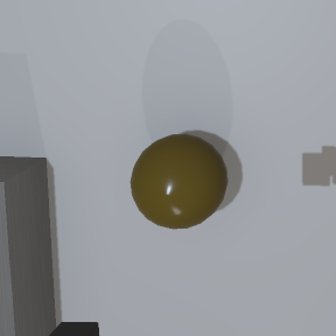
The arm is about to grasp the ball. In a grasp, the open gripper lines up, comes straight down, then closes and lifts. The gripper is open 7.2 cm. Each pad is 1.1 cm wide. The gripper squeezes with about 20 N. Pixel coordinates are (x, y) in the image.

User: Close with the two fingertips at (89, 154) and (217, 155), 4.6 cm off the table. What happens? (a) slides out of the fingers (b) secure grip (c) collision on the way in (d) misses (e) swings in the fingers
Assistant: a
